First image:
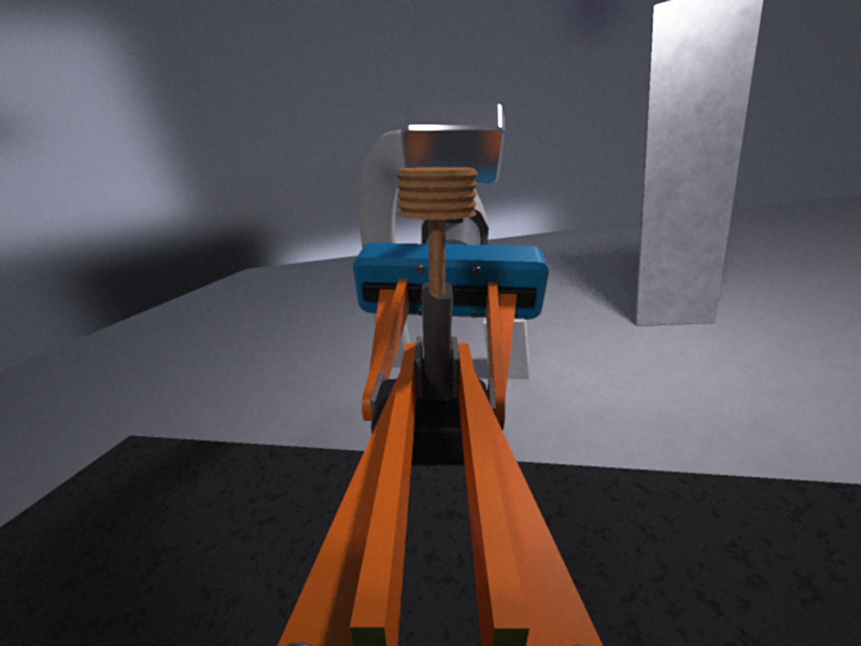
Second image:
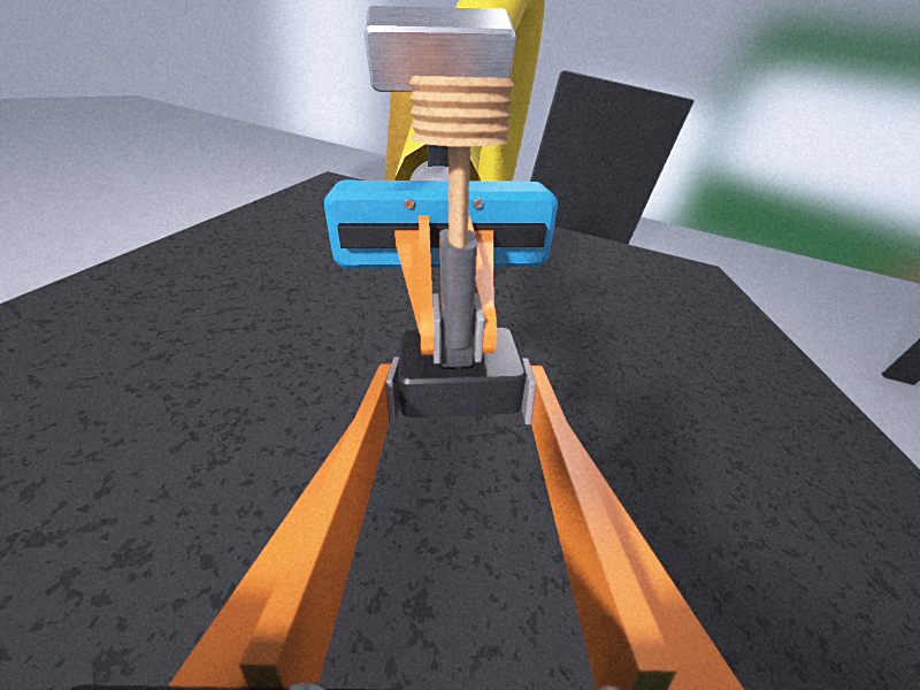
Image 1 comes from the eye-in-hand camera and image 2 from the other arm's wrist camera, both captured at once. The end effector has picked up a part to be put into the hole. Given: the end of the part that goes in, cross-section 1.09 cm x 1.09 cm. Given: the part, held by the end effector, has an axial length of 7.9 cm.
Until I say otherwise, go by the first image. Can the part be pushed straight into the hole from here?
Yes. It's lined up and straight, so guide it straight in.
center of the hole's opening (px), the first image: [437, 393]
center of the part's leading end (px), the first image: [437, 392]
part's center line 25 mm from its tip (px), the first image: [437, 334]
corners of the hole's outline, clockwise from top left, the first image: [422, 385], [451, 384], [452, 402], [421, 403]
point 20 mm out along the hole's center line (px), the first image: [436, 347]
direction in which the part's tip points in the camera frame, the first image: [0.01, 0.91, 0.42]
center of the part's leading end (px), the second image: [456, 357]
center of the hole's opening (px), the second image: [456, 358]
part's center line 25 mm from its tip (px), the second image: [457, 291]
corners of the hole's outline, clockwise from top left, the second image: [439, 349], [470, 348], [474, 368], [440, 369]
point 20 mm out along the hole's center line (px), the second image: [457, 307]
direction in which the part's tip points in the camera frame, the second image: [-0.02, 0.82, 0.57]
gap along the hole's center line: 0 mm
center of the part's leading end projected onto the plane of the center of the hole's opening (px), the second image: [456, 358]
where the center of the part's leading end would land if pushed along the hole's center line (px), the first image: [437, 393]
